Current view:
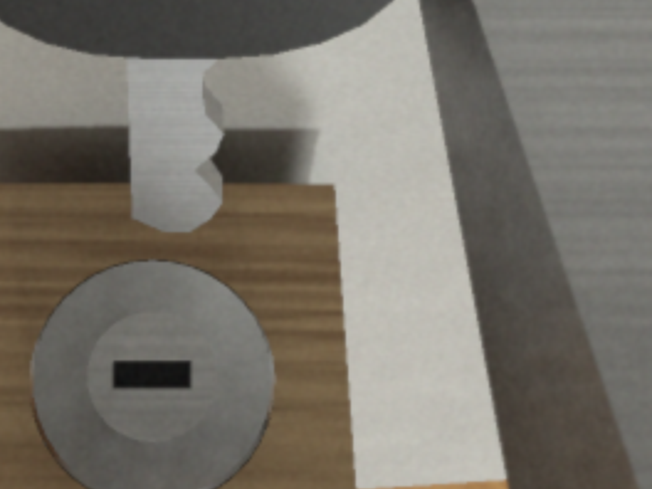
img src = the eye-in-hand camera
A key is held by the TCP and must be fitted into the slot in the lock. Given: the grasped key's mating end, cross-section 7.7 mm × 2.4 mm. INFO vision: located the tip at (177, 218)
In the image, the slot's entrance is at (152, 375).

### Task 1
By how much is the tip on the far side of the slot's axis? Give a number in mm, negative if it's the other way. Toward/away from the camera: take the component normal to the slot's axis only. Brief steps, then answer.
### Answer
Tip at (177, 218), slot at (152, 375)
Gap along the axis ≈ 35.6 mm
Pushed straight in, it lands at (173, 348)
Its miss has a component of 26.8 px away from the camera
Scale that way ≈ 9.42 px/mm
Offset = 26.8 / 9.42 = 2.8 mm
Answer: 2.8
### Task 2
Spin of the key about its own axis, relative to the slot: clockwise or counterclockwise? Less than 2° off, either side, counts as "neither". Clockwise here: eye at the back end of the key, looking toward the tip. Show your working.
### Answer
Across its tip, its midline runs from (163, 218) to (190, 218)
Matched to the slot, that would run from (163, 218) to (190, 218)
So it's rolled about 0°
Answer: neither
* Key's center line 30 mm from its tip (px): (182, 52)
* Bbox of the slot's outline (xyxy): [112, 360, 191, 389]
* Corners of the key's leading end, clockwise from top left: (163, 205), (190, 205), (190, 231), (163, 231)
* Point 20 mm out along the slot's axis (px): (151, 311)
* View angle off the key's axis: 22°
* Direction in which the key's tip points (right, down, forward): [0.00, 0.56, 0.83]
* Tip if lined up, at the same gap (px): (151, 249)
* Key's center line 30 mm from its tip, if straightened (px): (182, 52)
